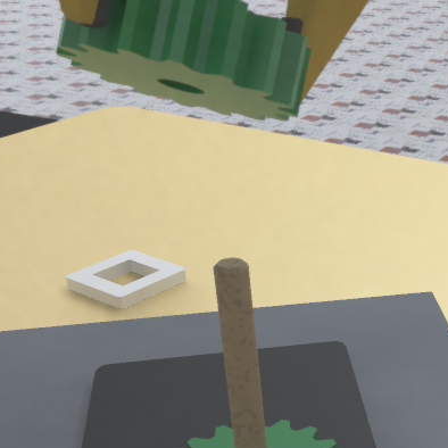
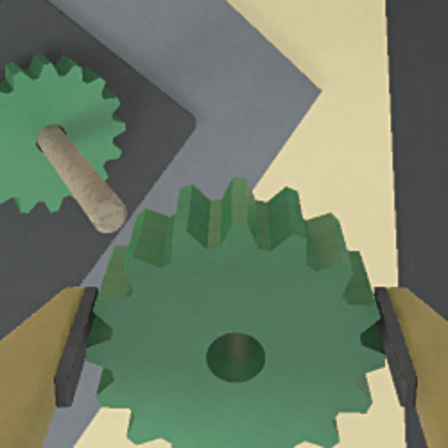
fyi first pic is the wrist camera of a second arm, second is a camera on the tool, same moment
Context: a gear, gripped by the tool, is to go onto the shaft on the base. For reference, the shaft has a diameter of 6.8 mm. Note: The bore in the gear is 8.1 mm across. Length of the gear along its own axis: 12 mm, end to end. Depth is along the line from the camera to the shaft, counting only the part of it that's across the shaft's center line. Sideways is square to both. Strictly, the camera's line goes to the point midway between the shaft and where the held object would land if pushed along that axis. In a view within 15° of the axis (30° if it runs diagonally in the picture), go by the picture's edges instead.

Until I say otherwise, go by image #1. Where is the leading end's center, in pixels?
(181, 86)
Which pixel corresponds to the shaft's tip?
(230, 262)
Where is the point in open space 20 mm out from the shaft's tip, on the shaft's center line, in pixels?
(219, 164)
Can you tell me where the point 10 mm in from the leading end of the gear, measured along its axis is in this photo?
(192, 29)
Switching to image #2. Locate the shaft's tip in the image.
(111, 218)
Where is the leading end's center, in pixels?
(235, 297)
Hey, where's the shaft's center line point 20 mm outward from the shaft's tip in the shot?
(149, 267)
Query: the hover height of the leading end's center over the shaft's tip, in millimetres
36.2 mm
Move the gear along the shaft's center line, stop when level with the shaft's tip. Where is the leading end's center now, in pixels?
(148, 204)
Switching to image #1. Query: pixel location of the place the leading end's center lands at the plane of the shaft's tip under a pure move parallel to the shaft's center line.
(204, 277)
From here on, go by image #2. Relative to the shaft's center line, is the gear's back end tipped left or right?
Left
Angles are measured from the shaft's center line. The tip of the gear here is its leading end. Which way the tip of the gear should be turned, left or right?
It should be turned to the left.
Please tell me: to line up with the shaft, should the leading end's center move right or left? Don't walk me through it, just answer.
Left
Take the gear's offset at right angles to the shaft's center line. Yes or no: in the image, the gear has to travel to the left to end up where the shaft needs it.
Yes
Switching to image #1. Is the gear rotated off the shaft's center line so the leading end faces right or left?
Left
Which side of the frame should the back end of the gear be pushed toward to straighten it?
Left
